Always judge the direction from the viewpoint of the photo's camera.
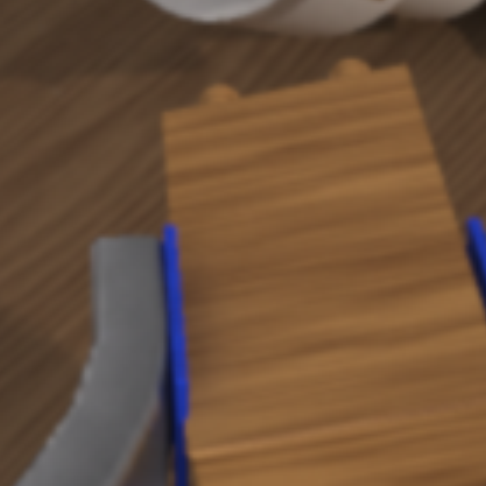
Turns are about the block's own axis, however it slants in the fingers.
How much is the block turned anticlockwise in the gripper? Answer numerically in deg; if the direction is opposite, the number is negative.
11
